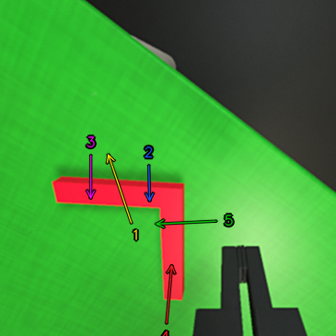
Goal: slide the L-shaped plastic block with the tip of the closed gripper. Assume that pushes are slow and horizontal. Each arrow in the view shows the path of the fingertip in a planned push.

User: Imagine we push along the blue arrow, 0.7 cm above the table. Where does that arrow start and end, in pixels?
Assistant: From (148, 165) to (149, 200)

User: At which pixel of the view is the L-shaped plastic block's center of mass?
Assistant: (149, 225)

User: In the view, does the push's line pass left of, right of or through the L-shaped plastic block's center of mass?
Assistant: Through it

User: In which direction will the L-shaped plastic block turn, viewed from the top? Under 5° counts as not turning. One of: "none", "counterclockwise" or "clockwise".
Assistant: none
